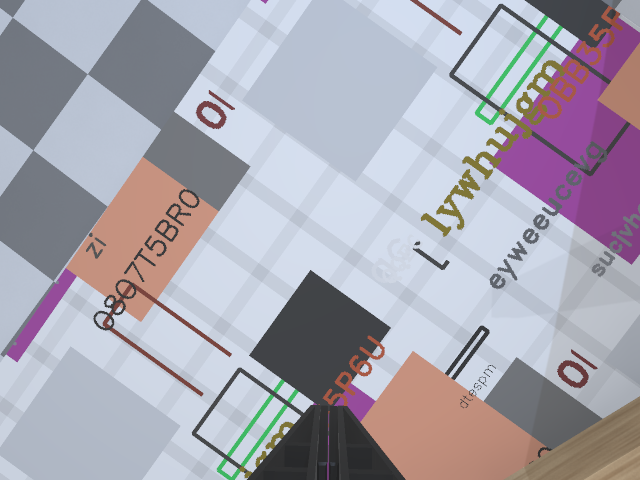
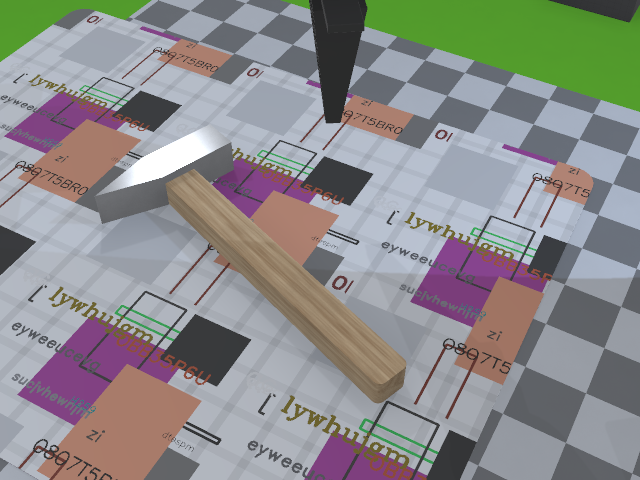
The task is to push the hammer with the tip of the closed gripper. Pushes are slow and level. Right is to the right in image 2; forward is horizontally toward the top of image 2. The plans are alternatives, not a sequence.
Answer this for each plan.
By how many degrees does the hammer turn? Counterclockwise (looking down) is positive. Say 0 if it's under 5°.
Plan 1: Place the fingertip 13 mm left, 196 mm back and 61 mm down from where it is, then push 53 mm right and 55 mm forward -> 18
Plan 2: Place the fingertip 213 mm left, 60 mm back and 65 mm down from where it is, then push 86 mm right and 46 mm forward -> 0
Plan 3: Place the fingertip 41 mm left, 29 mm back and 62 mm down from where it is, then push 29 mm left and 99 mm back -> -23
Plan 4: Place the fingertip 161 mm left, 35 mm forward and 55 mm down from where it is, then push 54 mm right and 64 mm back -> 0
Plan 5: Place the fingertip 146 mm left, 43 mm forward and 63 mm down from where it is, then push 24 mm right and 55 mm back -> 0
